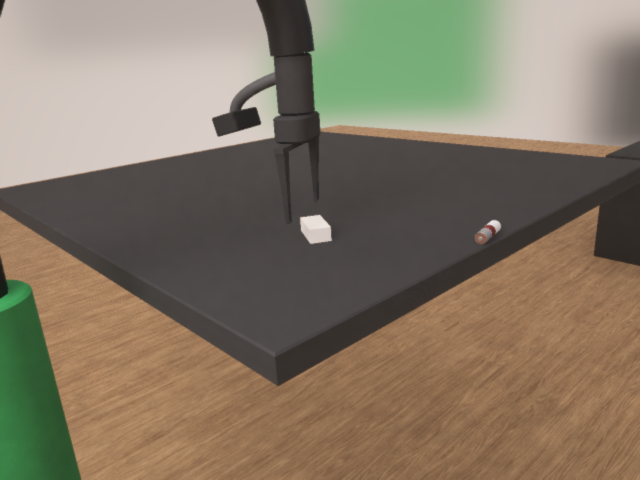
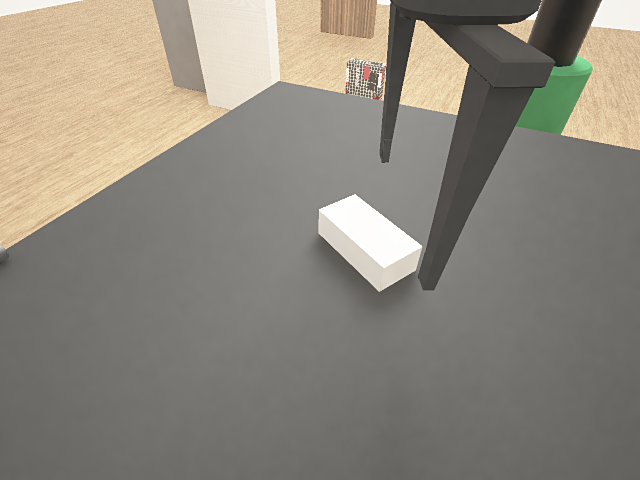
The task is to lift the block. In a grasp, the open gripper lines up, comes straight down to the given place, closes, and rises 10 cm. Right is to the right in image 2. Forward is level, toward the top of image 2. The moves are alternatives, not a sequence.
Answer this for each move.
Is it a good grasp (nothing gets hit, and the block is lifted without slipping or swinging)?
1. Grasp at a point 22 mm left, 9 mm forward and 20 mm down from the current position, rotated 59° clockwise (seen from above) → Yes.
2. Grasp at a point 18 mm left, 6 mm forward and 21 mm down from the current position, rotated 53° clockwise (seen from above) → Yes.
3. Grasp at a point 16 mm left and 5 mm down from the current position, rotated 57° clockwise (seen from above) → No.
